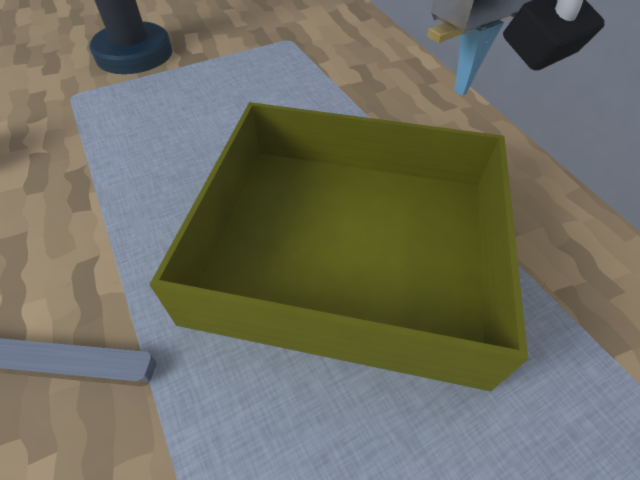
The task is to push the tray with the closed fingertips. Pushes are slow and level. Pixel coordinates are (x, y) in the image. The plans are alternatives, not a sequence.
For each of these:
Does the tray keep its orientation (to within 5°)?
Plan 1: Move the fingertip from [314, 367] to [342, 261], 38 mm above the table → Yes
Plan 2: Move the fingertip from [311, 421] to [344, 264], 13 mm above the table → Yes
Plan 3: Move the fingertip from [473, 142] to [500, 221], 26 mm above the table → No
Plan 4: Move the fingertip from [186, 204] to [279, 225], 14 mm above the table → Yes
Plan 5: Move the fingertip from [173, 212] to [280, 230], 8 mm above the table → Yes
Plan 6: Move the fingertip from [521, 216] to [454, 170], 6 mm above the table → No
